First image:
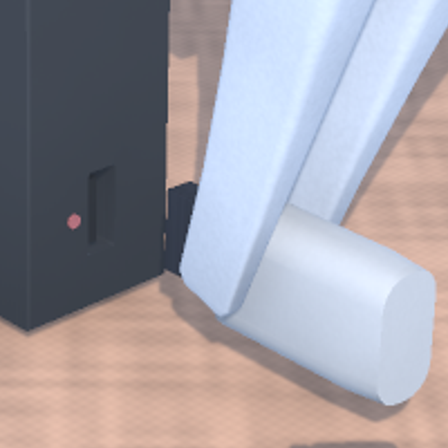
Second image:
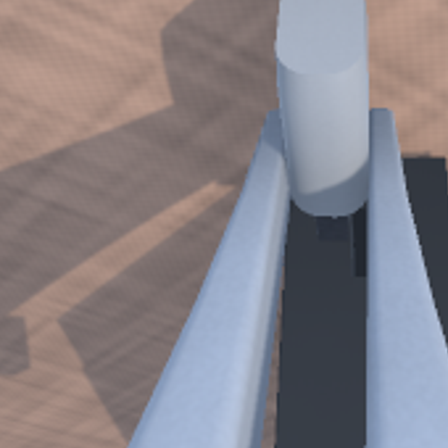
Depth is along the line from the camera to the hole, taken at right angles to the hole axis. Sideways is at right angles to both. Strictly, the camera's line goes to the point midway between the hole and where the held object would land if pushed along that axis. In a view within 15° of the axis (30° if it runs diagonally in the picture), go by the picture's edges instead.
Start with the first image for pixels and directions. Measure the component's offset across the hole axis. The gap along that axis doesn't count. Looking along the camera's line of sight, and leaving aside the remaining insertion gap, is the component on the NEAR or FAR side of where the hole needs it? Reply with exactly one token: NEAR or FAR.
FAR
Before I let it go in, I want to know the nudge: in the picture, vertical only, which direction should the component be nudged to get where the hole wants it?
Down
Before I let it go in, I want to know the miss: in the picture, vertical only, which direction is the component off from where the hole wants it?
Up
